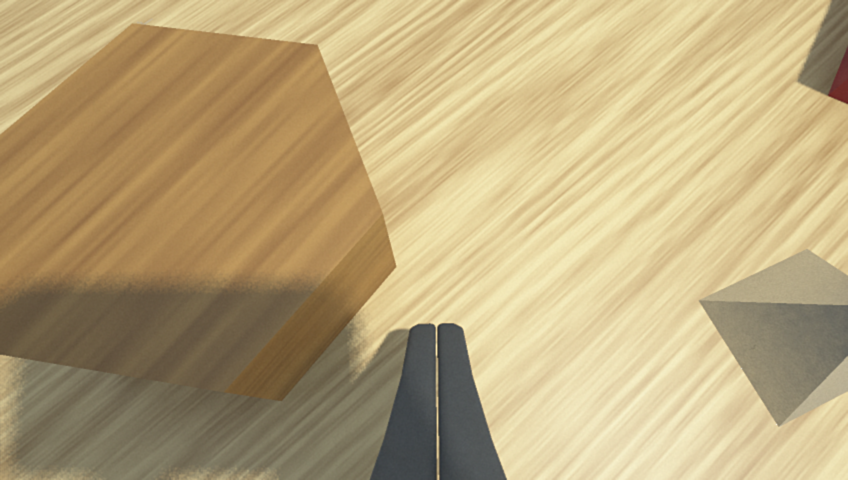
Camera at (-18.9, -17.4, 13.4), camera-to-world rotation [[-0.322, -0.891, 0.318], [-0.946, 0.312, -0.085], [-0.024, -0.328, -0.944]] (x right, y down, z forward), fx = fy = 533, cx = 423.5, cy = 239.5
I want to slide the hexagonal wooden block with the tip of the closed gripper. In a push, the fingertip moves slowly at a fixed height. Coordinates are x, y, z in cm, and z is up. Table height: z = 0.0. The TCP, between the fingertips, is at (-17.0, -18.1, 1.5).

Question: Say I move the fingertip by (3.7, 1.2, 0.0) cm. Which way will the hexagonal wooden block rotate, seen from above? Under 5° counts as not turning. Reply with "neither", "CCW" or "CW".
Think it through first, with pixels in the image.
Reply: The push goes from (436, 330) to (339, 201).
In the image, it goes mostly up.
The center of mass is at (209, 218). Projected to the push's height, it's at (214, 223).
The push's line passes right of the center of mass.
Pushing up, right of the center of mass, turns it counterclockwise.
Answer: CCW

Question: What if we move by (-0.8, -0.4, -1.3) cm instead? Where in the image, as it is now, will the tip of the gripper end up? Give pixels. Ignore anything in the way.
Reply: (463, 363)

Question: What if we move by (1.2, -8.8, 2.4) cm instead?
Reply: (828, 112)

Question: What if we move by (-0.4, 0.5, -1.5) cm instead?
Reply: (420, 361)
